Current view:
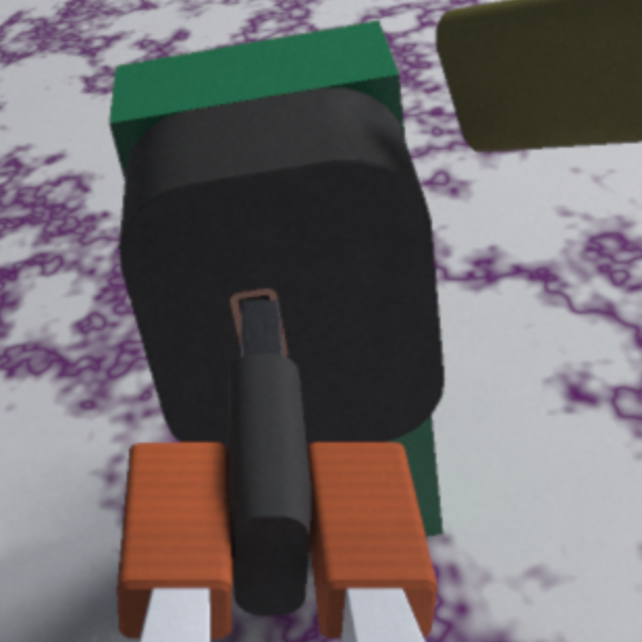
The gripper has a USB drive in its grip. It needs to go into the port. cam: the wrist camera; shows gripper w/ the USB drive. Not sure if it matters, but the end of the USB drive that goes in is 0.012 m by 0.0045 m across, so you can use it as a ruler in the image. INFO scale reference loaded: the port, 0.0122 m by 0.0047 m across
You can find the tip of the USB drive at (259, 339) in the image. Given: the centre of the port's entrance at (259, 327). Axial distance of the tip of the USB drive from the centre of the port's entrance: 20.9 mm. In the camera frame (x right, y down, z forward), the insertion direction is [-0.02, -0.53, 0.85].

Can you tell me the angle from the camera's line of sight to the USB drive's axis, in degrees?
37°
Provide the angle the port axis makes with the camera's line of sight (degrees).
41°
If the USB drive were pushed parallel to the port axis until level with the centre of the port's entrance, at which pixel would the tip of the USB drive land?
(250, 238)
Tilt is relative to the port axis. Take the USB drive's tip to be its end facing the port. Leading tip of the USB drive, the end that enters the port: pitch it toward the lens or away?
Toward the lens
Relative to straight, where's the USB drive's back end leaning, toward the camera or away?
It's leaning toward the camera.
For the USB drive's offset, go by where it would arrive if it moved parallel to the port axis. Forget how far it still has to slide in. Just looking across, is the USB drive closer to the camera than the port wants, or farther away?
closer
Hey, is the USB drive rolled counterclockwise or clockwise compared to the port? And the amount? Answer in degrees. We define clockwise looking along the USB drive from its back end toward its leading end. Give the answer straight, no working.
Clockwise, 10°
